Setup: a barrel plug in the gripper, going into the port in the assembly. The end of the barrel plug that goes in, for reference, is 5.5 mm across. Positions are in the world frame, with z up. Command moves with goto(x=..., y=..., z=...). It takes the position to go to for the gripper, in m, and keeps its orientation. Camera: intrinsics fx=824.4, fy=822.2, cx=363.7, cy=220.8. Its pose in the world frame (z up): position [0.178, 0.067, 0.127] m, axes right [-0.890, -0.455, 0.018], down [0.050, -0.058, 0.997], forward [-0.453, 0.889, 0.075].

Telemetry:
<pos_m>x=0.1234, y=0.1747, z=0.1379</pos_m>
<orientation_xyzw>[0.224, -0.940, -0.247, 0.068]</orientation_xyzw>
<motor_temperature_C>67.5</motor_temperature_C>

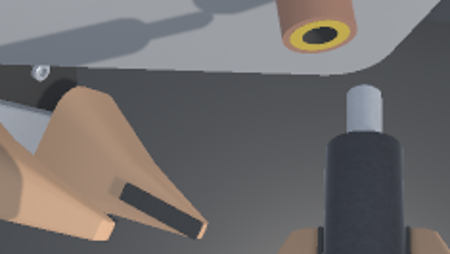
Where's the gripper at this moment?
x=0.1234, y=0.1747, z=0.1379
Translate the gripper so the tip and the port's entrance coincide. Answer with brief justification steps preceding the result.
Now at x=0.1234, y=0.1747, z=0.1379
Move by x=0.0061, y=0.0031, z=-0.0088
x: 0.1234 + 0.0061 = 0.1295
y: 0.1747 + 0.0031 = 0.1778
z: 0.1379 - 0.0088 = 0.1291
Answer: goto(x=0.1295, y=0.1778, z=0.1291)
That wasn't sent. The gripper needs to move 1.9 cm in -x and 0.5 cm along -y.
goto(x=0.1044, y=0.1697, z=0.1379)
